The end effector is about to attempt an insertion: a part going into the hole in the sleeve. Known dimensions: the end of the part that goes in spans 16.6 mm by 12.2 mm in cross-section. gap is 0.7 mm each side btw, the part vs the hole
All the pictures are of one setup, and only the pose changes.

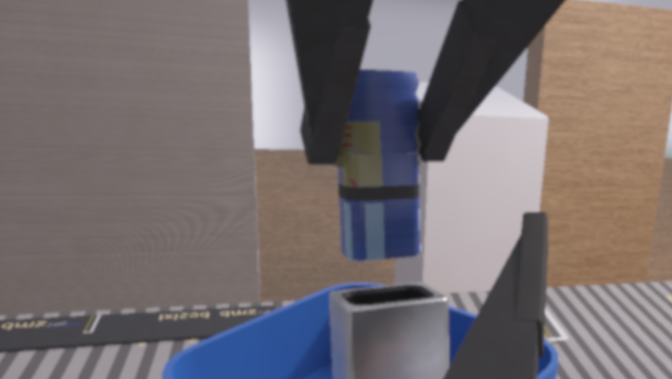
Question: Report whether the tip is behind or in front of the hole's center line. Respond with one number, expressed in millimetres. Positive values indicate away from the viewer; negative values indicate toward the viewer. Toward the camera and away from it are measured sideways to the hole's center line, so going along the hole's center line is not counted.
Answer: 2.6
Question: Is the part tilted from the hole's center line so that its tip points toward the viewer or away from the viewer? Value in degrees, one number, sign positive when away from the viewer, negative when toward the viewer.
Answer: 0
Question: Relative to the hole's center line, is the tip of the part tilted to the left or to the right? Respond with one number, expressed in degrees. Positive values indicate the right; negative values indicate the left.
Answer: 0
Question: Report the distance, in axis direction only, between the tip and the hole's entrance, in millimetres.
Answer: 9.0 mm

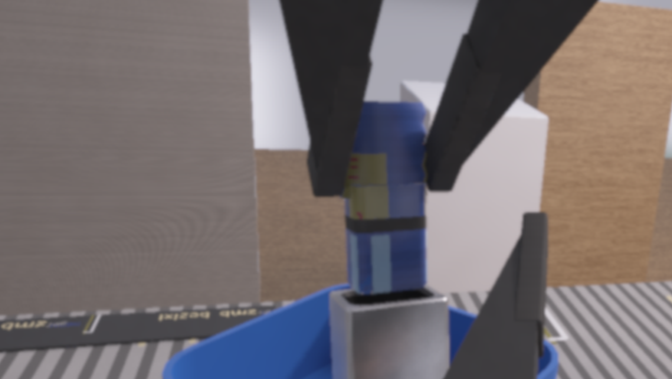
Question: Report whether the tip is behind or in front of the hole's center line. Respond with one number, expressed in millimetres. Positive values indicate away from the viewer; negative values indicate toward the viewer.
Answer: 0.0
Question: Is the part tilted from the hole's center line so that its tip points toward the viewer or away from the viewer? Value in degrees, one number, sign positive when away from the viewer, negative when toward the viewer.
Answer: 0
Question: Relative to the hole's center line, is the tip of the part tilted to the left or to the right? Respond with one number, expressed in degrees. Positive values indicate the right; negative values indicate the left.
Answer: 0
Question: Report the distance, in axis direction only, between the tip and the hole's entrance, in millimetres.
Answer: 2.2 mm

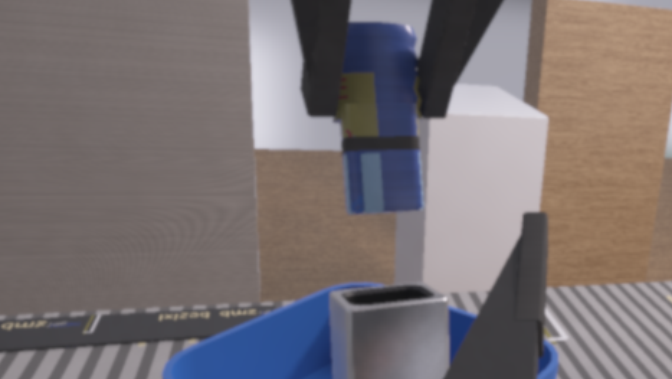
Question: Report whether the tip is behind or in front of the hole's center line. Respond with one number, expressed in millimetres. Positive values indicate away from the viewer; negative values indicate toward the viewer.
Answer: 0.1
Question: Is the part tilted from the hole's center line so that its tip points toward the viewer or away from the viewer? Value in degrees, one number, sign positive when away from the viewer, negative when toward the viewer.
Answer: -9
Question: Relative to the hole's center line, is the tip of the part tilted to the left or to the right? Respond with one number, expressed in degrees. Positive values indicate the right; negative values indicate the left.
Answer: 2
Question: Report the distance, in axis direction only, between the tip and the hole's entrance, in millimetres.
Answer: 19.3 mm

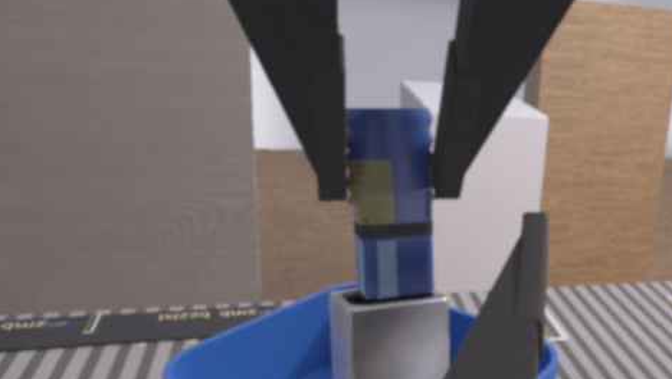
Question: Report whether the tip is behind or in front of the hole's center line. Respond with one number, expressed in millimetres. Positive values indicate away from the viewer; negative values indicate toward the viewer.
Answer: 0.8
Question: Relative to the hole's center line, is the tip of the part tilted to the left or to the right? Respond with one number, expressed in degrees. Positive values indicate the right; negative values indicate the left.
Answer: 1
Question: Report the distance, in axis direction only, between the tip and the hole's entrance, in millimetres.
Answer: 0.8 mm

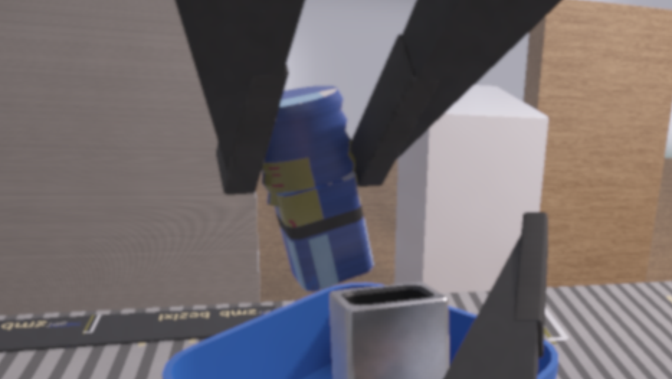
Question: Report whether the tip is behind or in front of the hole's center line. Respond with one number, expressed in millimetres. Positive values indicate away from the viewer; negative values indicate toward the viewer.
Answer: 3.7
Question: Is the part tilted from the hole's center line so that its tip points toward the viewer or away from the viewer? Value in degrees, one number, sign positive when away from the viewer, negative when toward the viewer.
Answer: 19
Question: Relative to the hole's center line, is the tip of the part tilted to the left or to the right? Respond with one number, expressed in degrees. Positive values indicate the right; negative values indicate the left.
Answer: 8
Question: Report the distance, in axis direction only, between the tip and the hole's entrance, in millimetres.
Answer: 5.4 mm

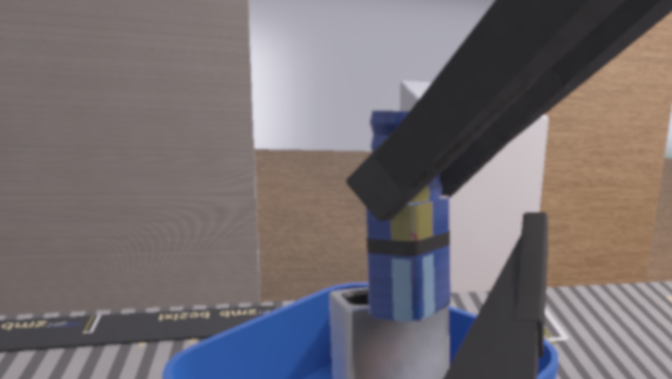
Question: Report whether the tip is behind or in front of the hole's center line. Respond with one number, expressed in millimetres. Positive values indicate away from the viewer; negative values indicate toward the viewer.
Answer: -15.6
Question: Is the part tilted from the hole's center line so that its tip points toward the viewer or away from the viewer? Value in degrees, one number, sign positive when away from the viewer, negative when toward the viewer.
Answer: 0
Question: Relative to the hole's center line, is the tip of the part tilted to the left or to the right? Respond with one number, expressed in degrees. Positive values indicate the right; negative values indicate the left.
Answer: 0
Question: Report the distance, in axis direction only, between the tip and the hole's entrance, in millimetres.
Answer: 0.2 mm

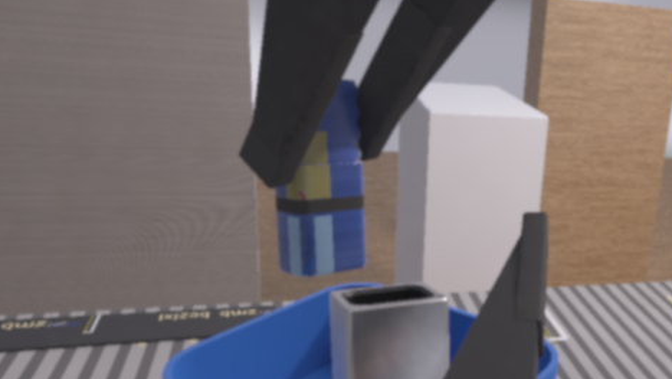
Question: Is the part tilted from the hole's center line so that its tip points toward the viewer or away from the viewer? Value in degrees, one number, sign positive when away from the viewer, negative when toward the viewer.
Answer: 0
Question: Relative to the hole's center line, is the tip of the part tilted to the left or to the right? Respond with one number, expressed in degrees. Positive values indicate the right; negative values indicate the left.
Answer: 0
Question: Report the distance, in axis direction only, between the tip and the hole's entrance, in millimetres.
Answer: 6.8 mm

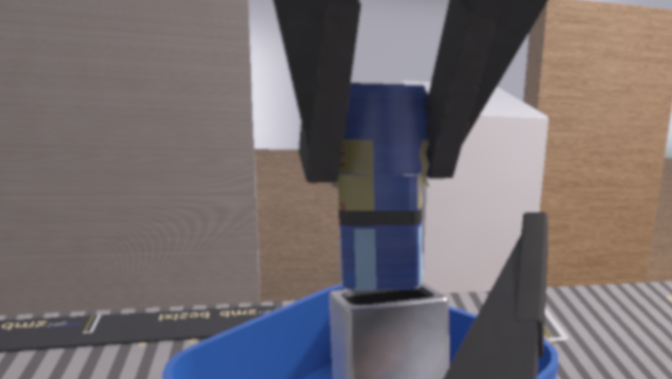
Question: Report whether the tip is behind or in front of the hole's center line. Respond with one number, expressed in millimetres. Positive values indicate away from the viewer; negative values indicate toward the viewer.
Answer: -11.9
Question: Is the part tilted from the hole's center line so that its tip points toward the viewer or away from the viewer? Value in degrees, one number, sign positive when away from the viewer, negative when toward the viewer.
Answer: 2
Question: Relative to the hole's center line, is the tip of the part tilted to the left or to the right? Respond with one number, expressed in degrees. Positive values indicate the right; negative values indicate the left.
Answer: 0
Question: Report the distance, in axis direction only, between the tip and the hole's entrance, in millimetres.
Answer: 5.7 mm
